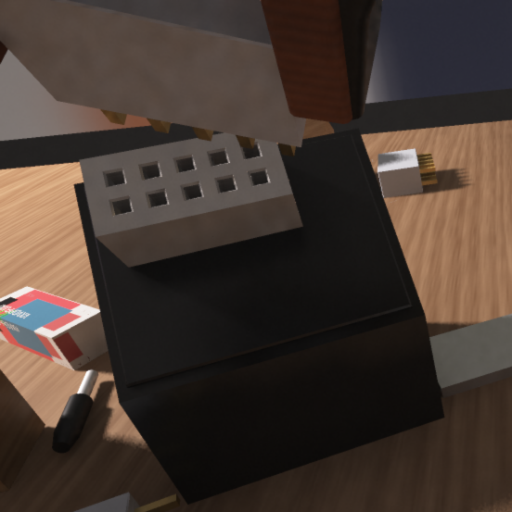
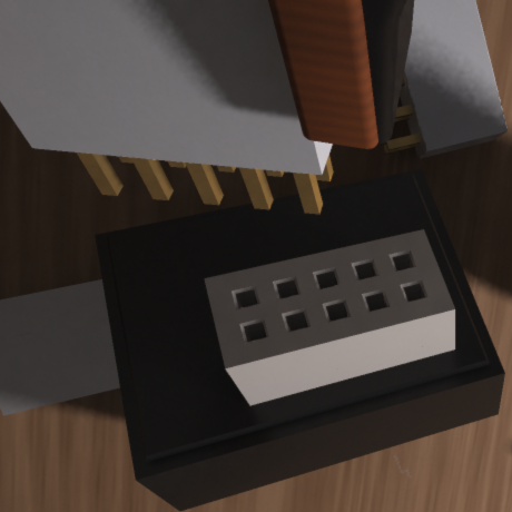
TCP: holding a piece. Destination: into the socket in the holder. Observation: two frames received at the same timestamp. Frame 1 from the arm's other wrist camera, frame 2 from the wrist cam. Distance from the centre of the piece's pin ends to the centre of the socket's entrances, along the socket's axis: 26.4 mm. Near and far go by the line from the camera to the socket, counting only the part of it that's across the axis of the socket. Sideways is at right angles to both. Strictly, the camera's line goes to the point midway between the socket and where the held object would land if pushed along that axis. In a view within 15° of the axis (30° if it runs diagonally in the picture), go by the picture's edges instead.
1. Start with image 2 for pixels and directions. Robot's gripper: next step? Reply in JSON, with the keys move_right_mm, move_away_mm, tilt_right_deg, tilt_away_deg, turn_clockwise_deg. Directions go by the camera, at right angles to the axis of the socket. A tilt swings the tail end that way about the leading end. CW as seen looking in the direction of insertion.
{"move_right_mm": 11.4, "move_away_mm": -7.7, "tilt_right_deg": -1, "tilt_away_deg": -7, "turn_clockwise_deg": -25}
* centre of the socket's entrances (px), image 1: (188, 177)
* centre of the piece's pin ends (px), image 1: (209, 116)
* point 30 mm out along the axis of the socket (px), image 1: (131, 85)
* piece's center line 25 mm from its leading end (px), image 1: (162, 22)
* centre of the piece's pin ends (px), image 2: (221, 182)
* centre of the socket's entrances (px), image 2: (331, 294)
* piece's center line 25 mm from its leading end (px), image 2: (155, 23)
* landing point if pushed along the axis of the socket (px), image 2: (264, 280)
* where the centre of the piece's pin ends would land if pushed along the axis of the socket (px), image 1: (244, 191)

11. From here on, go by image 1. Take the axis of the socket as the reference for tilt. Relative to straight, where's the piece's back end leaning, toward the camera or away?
It's leaning toward the camera.

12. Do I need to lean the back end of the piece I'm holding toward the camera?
No.
